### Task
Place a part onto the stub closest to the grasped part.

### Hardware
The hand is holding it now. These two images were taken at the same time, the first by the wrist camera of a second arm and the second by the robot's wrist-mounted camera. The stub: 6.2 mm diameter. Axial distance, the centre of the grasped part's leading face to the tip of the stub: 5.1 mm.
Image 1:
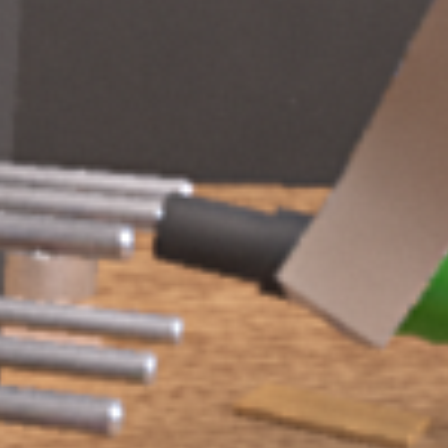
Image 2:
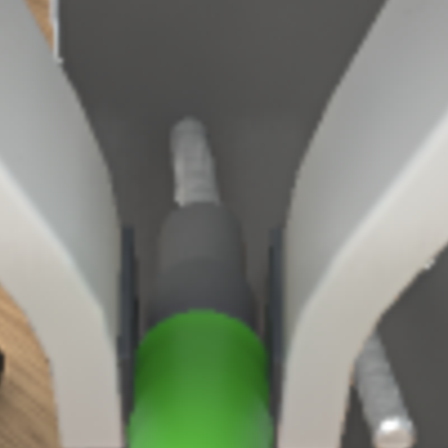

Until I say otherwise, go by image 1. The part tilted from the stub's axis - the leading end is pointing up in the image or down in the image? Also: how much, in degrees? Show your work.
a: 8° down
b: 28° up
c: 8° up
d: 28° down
Leading end at (163, 225)
30 mm back along its center line: (354, 270)
If it were straight, that would be at (358, 243)
The difference has a component of 26.7 px down in the image
At about 6.71 px/mm, that's 26.7 / 6.71 = 4.0 mm
Its back end leans asin(4.0 / 30) = 8° that way, so its leading end points up in the image
Answer: c
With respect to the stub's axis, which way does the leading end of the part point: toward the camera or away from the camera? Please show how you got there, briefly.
If it were straight, the part would be seen about 80° from end-on
It's seen about 78° from end-on
Its back end leans 80 - 78 = 2° toward the camera, so its leading end points away from the camera
Answer: away
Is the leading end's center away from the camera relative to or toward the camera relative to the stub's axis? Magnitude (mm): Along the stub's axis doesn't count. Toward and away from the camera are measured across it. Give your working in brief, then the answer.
Image 1: leading end at (163, 225), stub at (131, 243)
Image 2: leading end at (202, 242), stub at (208, 255)
Let g be the gap along the axis, d the offset away from image 1's camera, and s the offset downward in image 1
s ≈ -3.4 mm
In image 1 it looks 4.6 mm out along the axis: 0.98 g + 0.19 d = 4.6
In image 2 it looks -0.5 mm across the axis (right is positive): 0.94 d - 0.35 s = -0.5
Solving: g = 5.0 mm, d = -1.8 mm
Answer: toward, 1.8 mm
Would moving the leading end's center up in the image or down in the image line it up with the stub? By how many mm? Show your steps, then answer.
Leading end at (163, 225), stub at (131, 243)
Gap along the axis ≈ 5.1 mm
Pushed straight on, it lands at (131, 221)
Its miss has a component of 21.7 px up in the image
Scale that way ≈ 6.45 px/mm
Offset = 21.7 / 6.45 = 3.4 mm
Answer: down, 3.4 mm
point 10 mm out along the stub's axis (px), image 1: (194, 250)
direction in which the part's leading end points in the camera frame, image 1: [-0.95, -0.21, 0.22]
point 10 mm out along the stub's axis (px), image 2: (213, 284)
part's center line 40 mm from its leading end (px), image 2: (200, 420)
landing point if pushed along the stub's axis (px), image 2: (200, 228)
